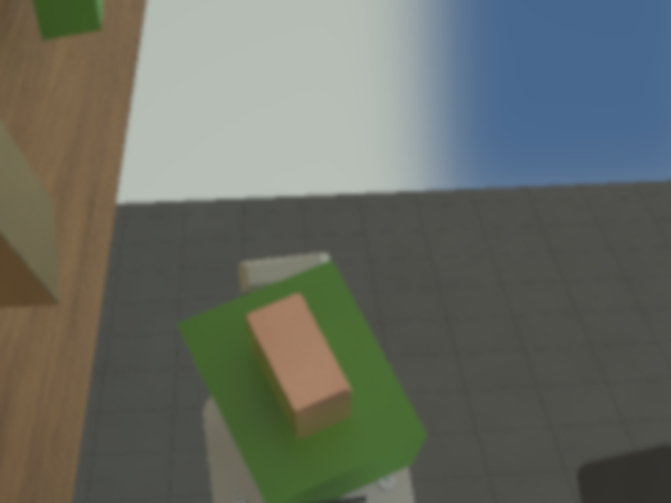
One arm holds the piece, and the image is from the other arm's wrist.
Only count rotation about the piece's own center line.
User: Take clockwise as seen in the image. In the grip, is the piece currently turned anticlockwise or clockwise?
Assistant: anticlockwise
